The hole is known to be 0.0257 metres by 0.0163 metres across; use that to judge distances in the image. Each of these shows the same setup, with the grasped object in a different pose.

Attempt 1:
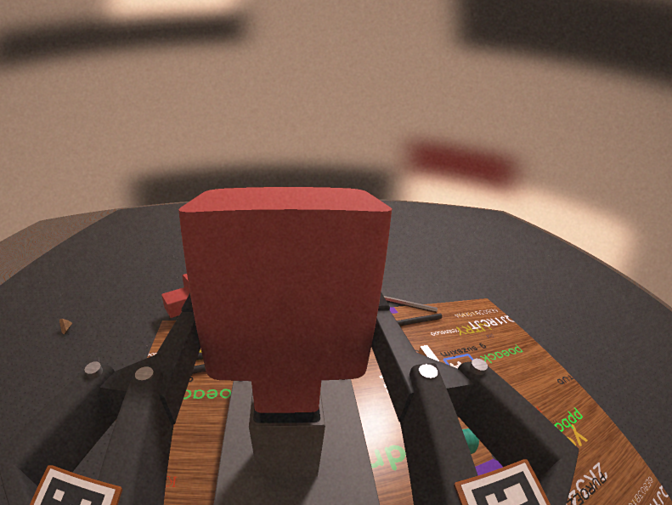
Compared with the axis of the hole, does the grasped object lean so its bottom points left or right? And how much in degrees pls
0 degrees
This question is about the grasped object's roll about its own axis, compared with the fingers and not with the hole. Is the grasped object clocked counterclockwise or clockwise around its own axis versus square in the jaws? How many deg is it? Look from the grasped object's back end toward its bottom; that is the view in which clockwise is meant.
0 degrees
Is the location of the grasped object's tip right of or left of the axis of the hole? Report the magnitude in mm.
0.0 mm
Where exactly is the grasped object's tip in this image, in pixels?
(286, 398)
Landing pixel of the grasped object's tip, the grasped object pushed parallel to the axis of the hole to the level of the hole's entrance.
(286, 406)

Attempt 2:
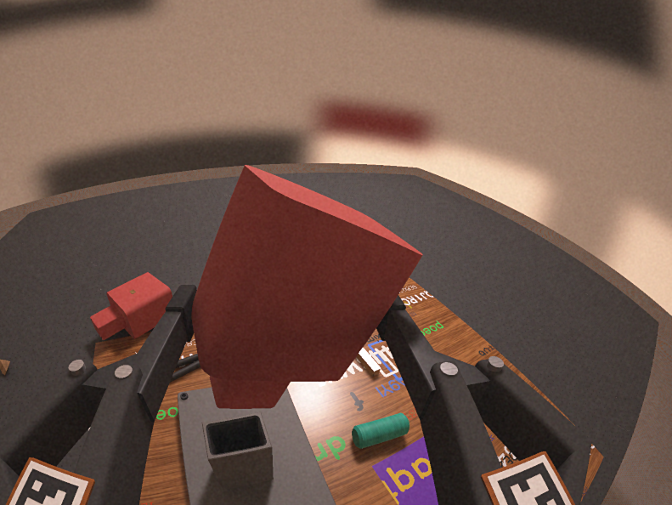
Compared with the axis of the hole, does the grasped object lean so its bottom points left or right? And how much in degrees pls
left, 24 degrees
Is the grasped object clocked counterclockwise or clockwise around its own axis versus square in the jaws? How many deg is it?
counterclockwise, 22 degrees
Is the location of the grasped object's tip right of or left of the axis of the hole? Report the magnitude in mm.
right, 6.0 mm
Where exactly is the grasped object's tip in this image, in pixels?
(241, 393)
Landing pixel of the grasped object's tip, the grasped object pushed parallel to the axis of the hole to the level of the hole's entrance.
(247, 431)

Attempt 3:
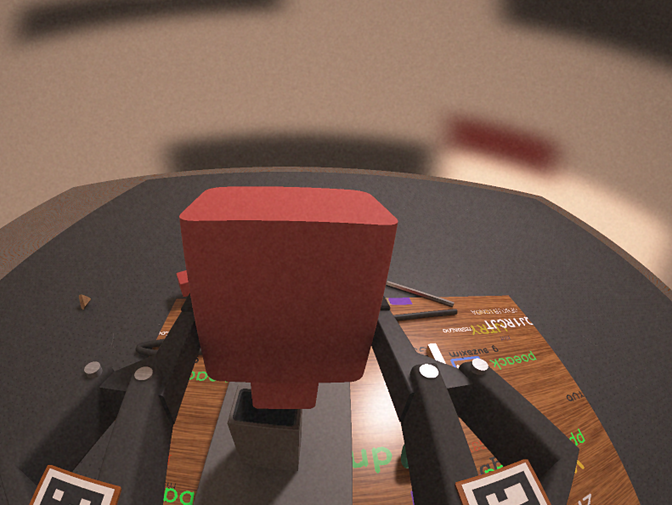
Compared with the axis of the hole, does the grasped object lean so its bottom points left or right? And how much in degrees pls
left, 2 degrees
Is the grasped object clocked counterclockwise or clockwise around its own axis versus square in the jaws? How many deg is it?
0 degrees
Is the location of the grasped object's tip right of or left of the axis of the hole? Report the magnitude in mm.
right, 8.1 mm
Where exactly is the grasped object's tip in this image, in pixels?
(284, 394)
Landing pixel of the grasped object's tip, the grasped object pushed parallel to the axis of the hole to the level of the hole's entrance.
(284, 405)

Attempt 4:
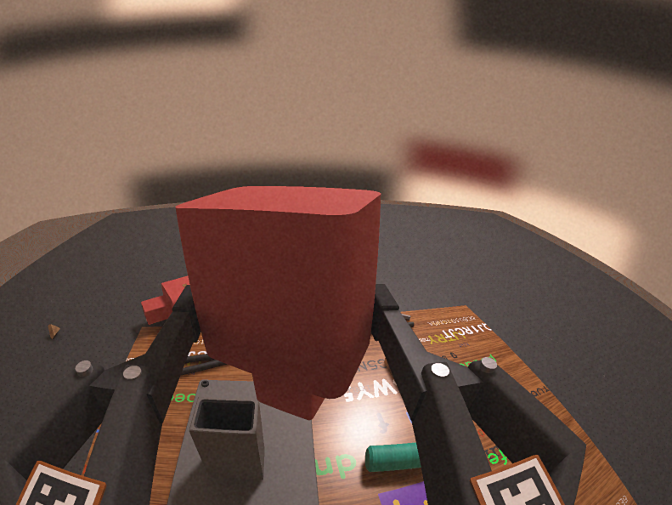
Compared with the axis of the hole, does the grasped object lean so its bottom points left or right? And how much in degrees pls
right, 3 degrees
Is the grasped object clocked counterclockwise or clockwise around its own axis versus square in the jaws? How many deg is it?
clockwise, 29 degrees
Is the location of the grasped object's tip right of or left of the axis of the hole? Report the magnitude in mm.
right, 30.2 mm
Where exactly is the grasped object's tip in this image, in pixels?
(292, 398)
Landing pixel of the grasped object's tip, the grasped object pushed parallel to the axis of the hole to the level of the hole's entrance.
(291, 422)

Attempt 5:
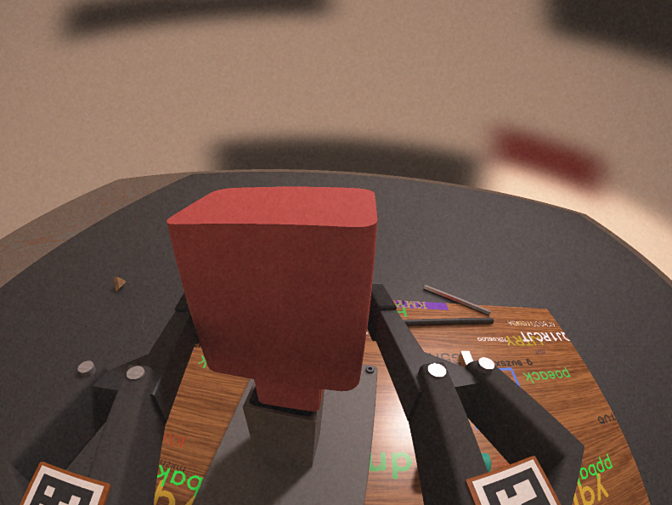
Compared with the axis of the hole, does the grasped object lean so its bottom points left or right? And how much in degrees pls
right, 2 degrees
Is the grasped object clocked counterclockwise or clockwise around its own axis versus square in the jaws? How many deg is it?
clockwise, 14 degrees
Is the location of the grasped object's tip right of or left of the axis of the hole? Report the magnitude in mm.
right, 3.1 mm
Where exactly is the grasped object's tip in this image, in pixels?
(292, 393)
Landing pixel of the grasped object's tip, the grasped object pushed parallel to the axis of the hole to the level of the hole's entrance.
(292, 394)

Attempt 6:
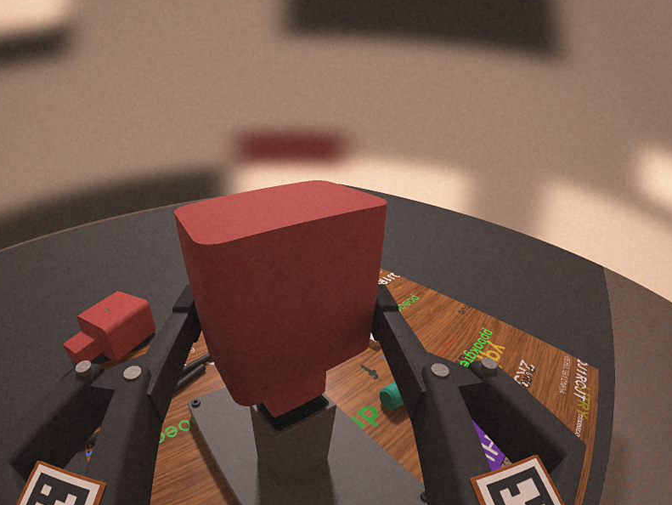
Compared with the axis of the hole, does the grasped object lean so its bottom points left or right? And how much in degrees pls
right, 2 degrees
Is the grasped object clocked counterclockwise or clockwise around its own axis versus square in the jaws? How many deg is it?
counterclockwise, 29 degrees
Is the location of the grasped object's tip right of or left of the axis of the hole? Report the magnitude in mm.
left, 0.8 mm
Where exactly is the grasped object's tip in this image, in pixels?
(290, 393)
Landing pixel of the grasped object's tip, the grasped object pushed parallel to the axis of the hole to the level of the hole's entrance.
(290, 399)

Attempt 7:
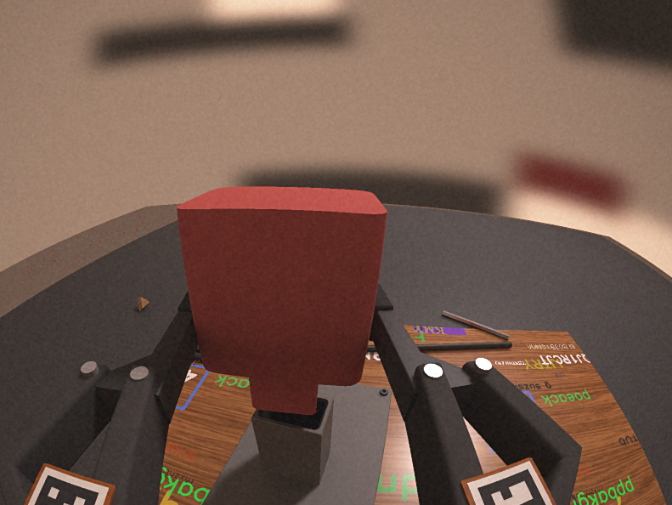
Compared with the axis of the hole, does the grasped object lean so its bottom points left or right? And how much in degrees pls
left, 3 degrees
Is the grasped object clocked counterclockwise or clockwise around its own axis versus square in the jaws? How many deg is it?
clockwise, 9 degrees
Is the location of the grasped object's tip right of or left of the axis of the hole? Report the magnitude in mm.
left, 2.7 mm
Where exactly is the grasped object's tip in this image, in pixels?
(286, 398)
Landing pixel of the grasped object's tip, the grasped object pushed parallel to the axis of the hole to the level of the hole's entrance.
(287, 410)

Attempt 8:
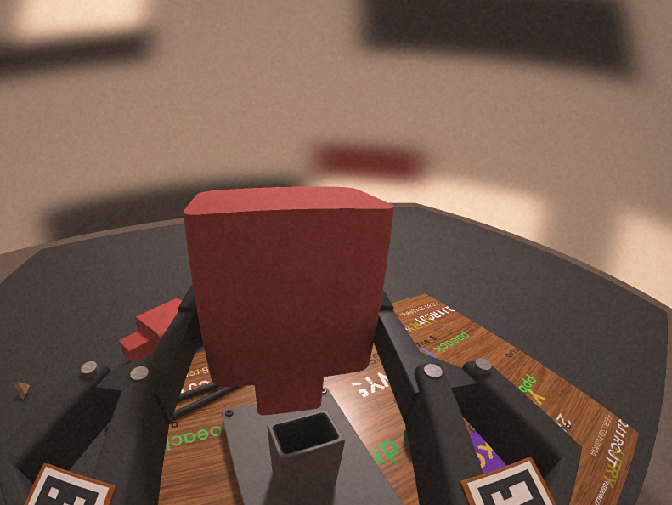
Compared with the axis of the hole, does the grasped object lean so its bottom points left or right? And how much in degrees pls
left, 1 degree
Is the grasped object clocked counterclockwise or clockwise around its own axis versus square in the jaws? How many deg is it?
counterclockwise, 8 degrees
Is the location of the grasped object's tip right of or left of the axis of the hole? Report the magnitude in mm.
left, 8.0 mm
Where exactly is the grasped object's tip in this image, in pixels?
(287, 398)
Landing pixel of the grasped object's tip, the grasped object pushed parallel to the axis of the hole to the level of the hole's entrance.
(287, 431)
